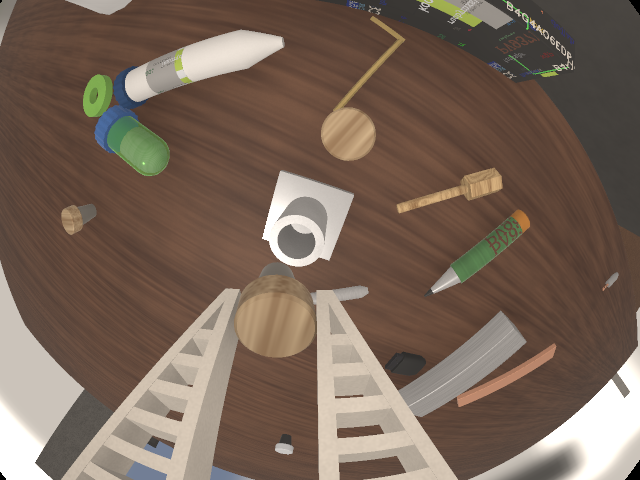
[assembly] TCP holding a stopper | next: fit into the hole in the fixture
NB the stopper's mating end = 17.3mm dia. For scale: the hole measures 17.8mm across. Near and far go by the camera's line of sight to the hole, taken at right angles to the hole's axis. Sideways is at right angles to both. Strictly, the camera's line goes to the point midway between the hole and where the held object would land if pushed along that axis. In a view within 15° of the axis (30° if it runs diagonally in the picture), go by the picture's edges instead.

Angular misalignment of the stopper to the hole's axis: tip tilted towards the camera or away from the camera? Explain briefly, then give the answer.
If it were straight, the stopper would be seen about 35° from end-on
It's seen about 27° from end-on
Its tail end leans 35 - 27 = 8° towards the camera, so its tip points away from the camera
Answer: Away
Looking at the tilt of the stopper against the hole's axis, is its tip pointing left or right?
Left
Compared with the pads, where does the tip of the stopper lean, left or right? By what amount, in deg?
Left, 7°
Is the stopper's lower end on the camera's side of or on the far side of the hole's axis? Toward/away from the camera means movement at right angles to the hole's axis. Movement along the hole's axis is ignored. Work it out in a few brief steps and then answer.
Tip at (277, 277), hole at (296, 241)
Gap along the axis ≈ 19.9 mm
Pushed straight in, it lands at (286, 255)
Its miss has a component of 16.1 px away from the camera
Scale that way ≈ 1.91 px/mm
Offset = 16.1 / 1.91 = 8.4 mm
Answer: Far side
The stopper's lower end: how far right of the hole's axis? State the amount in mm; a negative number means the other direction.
-1.8
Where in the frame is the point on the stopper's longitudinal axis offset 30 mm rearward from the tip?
(275, 322)
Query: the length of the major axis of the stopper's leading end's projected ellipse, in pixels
32 px
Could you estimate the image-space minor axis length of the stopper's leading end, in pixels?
29 px
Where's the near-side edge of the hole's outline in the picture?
(303, 225)
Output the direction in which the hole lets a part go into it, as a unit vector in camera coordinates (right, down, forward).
[0.08, -0.38, 0.92]
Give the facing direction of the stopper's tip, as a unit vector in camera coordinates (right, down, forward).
[-0.13, -0.30, 0.94]
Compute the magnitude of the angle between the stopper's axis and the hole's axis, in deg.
13°
